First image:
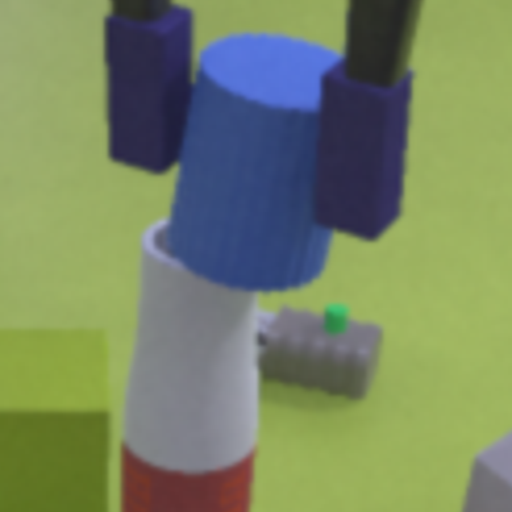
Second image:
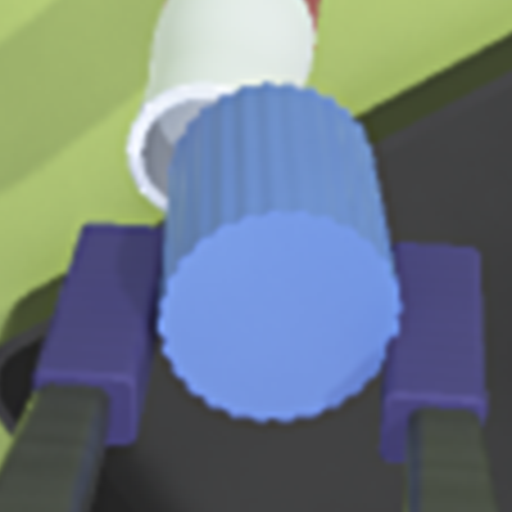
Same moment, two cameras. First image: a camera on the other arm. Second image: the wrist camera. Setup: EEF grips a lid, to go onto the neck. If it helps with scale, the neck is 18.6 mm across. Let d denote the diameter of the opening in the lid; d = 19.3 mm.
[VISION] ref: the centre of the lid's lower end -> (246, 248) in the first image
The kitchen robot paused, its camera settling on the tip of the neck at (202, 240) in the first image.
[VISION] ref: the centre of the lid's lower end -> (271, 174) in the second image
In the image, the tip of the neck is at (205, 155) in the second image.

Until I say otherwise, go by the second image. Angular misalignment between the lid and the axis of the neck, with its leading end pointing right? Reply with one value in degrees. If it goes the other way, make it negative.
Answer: -6
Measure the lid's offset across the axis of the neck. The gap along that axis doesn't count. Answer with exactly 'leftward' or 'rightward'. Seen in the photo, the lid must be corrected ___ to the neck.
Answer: leftward
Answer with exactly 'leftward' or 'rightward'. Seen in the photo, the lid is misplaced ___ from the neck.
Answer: rightward
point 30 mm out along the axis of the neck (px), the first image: (216, 59)
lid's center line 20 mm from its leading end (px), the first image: (271, 132)
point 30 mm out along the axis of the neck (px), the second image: (168, 294)
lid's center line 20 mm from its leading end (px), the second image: (277, 264)
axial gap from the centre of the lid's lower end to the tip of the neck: 1.7 mm
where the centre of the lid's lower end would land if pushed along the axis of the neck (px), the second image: (272, 167)
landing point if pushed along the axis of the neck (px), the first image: (245, 258)
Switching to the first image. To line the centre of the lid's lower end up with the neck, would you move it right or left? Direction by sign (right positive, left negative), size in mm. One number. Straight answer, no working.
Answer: -6.7
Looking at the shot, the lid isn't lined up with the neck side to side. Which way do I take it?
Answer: Left
